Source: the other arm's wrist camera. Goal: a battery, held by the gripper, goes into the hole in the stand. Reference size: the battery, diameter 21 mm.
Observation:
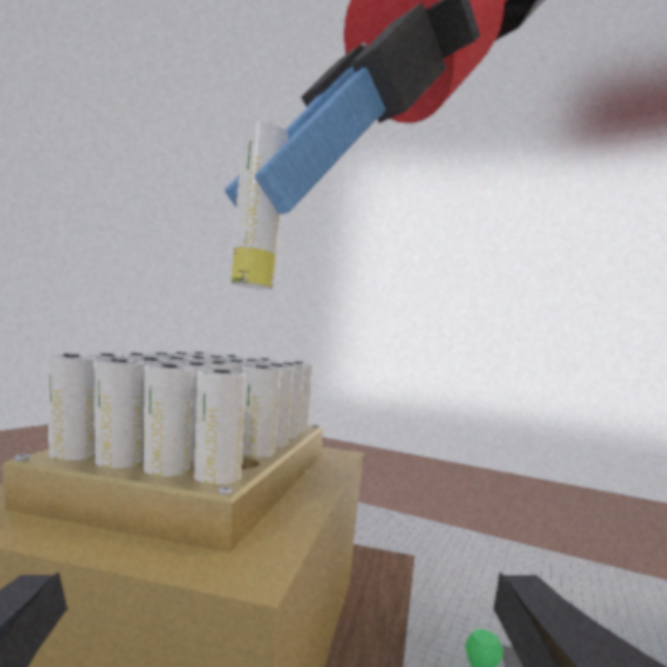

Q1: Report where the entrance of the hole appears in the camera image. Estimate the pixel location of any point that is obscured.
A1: (239, 463)
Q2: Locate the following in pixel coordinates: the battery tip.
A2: (251, 286)
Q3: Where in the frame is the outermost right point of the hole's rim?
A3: (260, 463)
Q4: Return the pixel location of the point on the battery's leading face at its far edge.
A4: (251, 289)
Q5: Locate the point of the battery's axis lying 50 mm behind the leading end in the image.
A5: (261, 177)
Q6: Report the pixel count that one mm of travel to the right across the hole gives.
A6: 2.0
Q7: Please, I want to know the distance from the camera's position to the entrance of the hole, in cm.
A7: 23.9 cm
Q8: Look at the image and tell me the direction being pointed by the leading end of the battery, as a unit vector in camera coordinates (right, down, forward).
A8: [-0.12, 0.98, 0.16]
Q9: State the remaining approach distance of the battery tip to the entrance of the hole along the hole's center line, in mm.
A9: 88.8 mm
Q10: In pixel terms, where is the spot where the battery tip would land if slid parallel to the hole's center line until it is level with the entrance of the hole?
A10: (242, 460)
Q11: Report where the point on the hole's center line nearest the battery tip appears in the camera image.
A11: (248, 285)
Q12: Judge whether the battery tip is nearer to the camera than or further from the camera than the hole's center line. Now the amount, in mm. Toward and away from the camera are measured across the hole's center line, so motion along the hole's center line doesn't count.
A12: Hard to tell from this view: probably between 1.0 mm further and 14.0 mm further. A closer look or another angle would help.
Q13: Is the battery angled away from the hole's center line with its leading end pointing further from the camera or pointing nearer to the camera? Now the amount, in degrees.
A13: nearer, 2°
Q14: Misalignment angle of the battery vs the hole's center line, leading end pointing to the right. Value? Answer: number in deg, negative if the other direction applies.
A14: -2
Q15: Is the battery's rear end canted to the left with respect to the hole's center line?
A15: no
